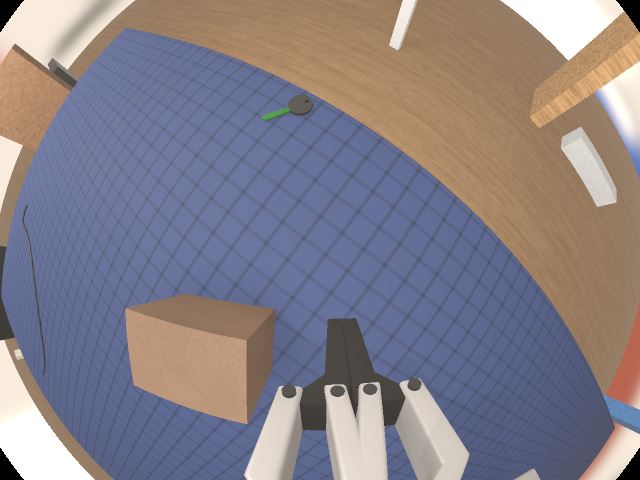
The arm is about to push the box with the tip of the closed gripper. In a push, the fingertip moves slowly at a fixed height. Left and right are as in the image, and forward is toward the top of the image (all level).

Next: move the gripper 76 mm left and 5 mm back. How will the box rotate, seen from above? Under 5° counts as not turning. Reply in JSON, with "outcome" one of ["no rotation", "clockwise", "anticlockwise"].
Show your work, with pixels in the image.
The push goes from (341, 332) to (199, 334).
In the image, it goes mostly left.
The center of mass is at (206, 347). Projected to the push's height, it's at (184, 364).
The push's line passes above the center of mass.
Pushing left, above the center of mass, turns it counterclockwise.
Answer: {"outcome": "anticlockwise"}

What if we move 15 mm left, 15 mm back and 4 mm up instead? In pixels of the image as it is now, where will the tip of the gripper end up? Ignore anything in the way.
(311, 363)

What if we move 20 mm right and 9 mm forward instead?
(381, 313)

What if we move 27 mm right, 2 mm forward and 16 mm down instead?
(386, 318)

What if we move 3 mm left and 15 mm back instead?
(335, 359)
